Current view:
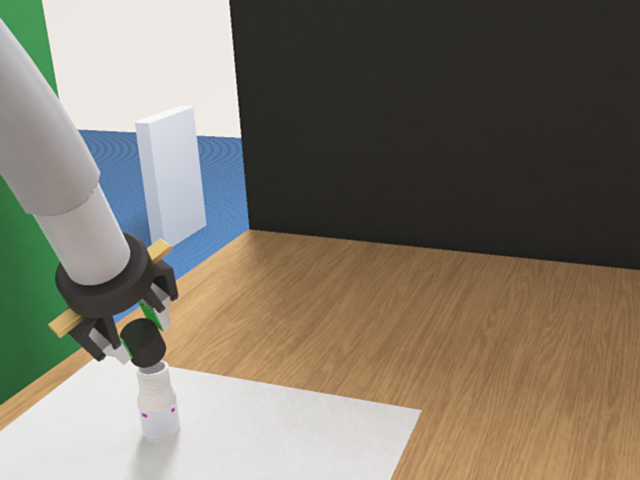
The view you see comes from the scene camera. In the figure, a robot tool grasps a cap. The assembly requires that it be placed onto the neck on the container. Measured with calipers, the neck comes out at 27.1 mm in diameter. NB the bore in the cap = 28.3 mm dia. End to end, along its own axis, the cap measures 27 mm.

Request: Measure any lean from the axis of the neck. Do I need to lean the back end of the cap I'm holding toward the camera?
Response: No.
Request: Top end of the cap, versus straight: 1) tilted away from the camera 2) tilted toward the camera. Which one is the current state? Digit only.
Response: 2
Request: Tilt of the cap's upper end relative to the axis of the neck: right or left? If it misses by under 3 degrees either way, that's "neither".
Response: Left
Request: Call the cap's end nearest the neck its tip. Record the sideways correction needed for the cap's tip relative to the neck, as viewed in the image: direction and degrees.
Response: Left, 12°
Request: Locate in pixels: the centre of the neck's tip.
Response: [152, 367]
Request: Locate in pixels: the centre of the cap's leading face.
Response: [148, 352]
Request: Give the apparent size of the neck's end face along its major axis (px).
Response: 31 px
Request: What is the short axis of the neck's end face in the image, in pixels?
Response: 15 px
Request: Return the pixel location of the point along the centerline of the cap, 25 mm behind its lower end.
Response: [139, 335]
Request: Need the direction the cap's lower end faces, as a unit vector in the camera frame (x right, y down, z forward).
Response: [0.13, 0.67, 0.73]
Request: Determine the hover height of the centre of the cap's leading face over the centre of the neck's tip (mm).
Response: 15.0 mm
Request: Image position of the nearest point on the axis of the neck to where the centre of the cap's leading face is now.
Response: [149, 352]
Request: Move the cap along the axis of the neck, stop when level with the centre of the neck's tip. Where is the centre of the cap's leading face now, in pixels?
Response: [150, 367]
